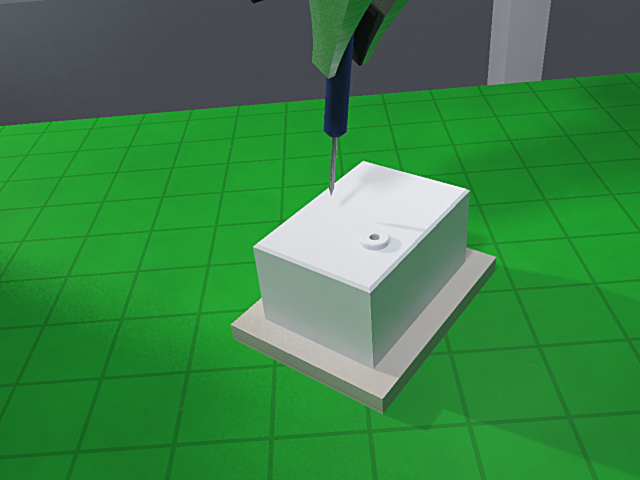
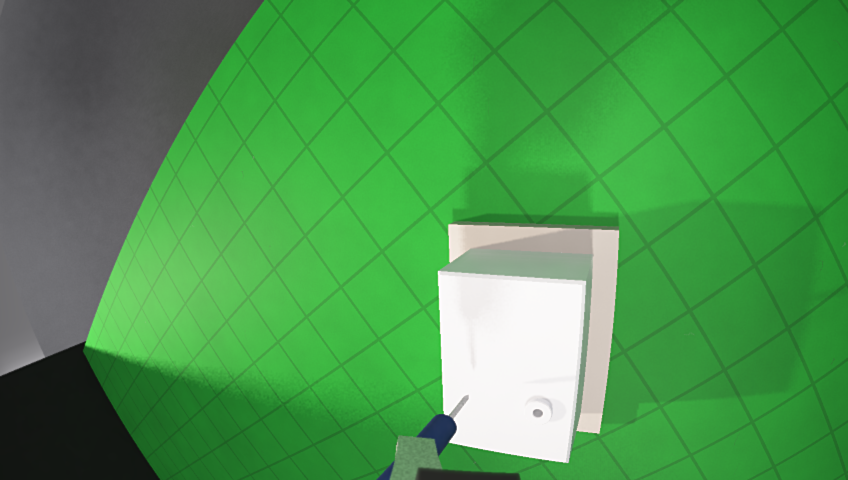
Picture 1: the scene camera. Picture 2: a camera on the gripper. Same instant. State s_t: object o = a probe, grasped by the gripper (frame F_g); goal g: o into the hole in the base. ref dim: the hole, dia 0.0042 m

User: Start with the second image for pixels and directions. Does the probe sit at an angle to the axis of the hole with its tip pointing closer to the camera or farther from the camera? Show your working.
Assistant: If it were straight, the probe would be seen about 37° from end-on
It's seen about 28° from end-on
Its back end leans 37 - 28 = 9° closer to the camera, so its tip points farther from the camera
Final answer: Farther
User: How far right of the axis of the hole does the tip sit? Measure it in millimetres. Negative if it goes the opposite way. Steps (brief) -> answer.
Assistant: Tip at (468, 394), hole at (537, 413)
Gap along the axis ≈ 6.6 mm
Pushed straight in, it lands at (473, 386)
Its miss has a component of 69.3 px left
Scale that way ≈ 2.46 px/mm
Offset = 69.3 / 2.46 = 28.2 mm
Final answer: -28.2
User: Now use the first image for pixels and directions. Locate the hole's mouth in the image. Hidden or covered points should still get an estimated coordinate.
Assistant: (374, 236)
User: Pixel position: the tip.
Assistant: (331, 195)
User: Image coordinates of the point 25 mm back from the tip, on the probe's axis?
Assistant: (334, 139)
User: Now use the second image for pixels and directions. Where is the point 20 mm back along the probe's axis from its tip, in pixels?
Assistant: (452, 415)
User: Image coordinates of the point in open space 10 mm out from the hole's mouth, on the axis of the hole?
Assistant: (532, 427)
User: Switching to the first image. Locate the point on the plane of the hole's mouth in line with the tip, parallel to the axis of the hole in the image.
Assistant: (332, 208)
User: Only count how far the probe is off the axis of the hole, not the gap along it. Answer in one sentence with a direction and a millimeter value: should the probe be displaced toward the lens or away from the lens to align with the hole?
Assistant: It should be displaced 22.6 mm toward the lens.
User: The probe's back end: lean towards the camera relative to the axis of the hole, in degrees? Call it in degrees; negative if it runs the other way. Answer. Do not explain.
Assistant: -5
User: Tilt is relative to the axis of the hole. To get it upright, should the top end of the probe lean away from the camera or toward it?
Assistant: toward
